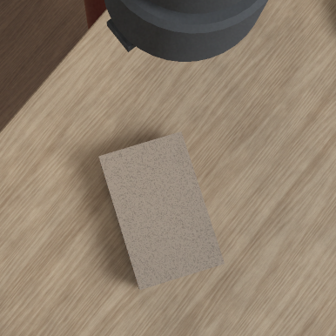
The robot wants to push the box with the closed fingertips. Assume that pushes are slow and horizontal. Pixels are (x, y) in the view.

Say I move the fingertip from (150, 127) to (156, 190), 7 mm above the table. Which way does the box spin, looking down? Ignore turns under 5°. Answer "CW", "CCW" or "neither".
neither
